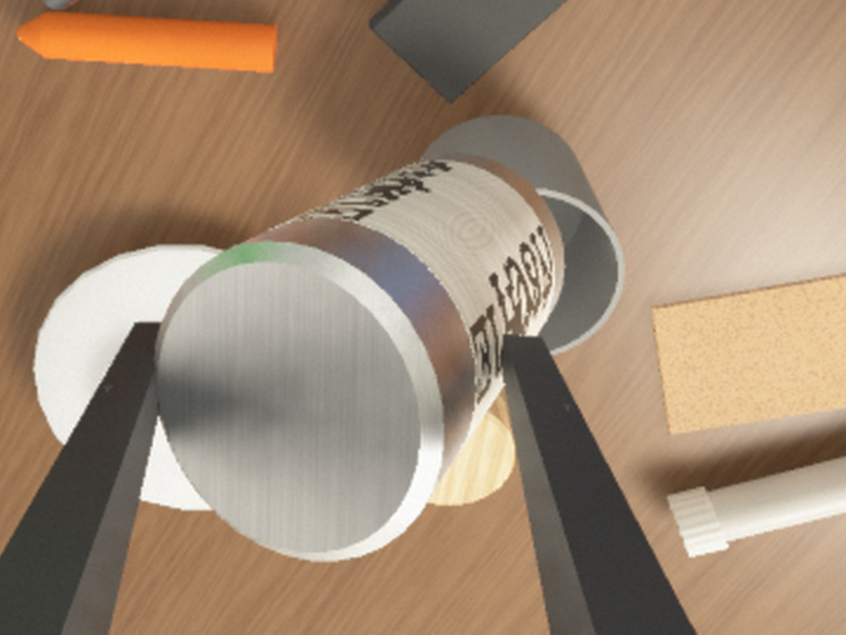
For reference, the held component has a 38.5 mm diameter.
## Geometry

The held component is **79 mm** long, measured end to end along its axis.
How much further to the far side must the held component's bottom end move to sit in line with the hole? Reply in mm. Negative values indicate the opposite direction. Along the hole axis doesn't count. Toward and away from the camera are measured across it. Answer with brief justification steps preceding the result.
Leading end at [464, 250], hole at [521, 277]
Gap along the axis ≈ 15.4 mm
Pushed straight in, it lands at [455, 211]
Its miss has a component of 79.2 px to the near side
Scale that way ≈ 4.13 px/mm
Offset = 79.2 / 4.13 = 19.2 mm
Answer: 19.2
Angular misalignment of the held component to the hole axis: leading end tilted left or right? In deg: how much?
17° right
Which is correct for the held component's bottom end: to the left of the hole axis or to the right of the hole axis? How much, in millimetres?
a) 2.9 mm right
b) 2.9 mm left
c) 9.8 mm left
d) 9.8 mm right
c
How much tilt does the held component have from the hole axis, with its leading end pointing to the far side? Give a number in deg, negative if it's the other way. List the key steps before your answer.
Leading end at [464, 250]
50 mm back along its center line: [370, 330]
If it were straight, that would be at [502, 437]
The difference has a component of 103.8 px to the near side
At about 5.72 px/mm, that's 103.8 / 5.72 = 18.1 mm
Its rear end leans asin(18.1 / 50) = 21° that way, so its leading end points to the far side
Answer: 21
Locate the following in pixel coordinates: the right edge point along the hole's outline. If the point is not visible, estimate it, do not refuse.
[616, 257]
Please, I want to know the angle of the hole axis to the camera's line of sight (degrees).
34
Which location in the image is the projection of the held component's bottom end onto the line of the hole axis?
[534, 321]
